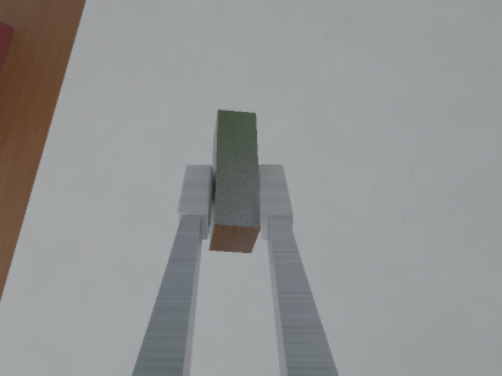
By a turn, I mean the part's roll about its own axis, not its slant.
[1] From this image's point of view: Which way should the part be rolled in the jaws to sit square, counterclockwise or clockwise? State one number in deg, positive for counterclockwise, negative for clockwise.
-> 8
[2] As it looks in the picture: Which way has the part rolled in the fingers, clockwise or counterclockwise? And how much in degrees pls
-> Clockwise, 8°
